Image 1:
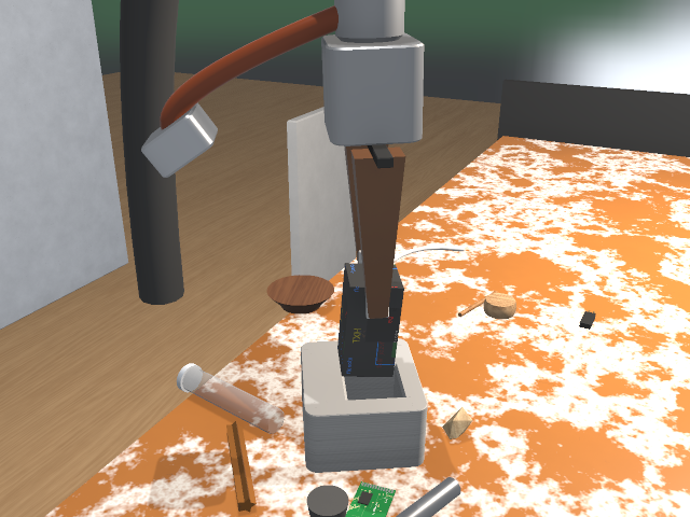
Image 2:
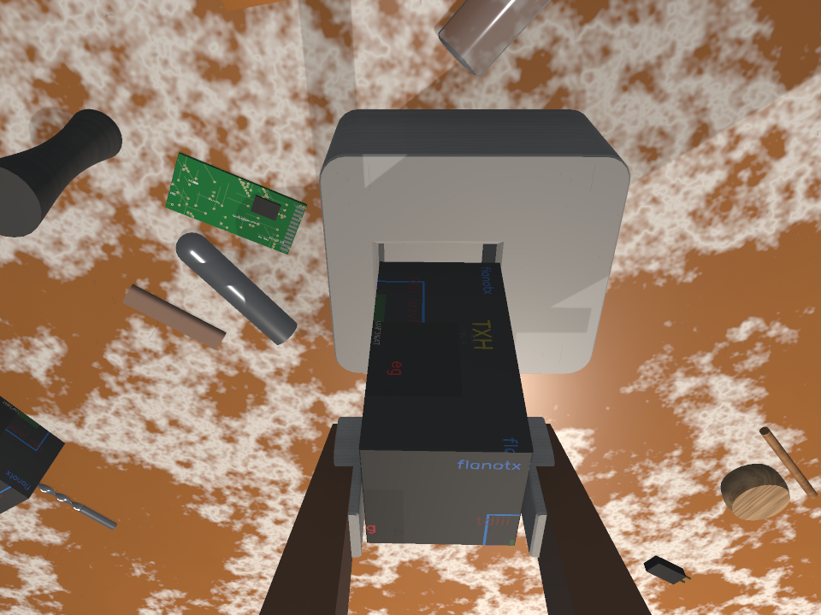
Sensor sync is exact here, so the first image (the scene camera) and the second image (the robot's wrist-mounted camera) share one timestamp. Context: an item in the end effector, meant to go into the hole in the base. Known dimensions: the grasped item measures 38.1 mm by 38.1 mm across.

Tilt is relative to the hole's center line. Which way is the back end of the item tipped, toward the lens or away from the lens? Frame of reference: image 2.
Away from the lens

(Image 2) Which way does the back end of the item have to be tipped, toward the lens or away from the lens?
Toward the lens

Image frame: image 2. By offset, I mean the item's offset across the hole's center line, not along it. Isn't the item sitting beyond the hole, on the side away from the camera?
No
